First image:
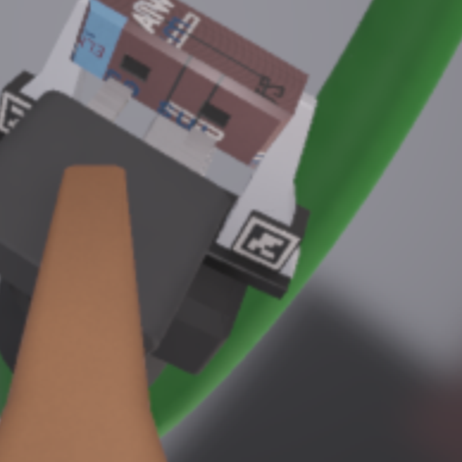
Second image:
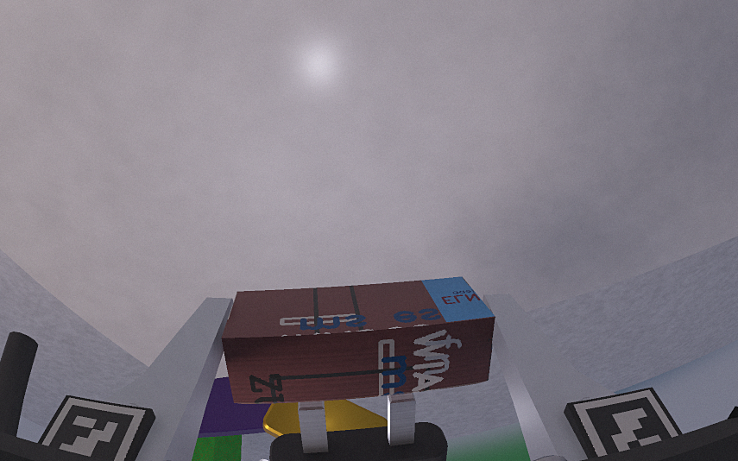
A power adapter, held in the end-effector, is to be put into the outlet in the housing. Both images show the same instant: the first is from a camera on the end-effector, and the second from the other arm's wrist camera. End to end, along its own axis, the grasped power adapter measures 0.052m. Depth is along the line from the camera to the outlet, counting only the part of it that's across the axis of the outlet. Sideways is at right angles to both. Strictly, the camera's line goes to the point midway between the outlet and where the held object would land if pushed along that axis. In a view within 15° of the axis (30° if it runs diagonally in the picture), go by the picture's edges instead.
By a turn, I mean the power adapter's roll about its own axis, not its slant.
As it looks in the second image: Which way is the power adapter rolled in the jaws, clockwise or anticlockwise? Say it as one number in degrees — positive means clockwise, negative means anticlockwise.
-18.2

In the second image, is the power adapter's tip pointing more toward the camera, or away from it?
Toward

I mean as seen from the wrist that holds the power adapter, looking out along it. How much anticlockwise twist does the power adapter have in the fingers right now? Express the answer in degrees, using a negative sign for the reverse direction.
-18.2
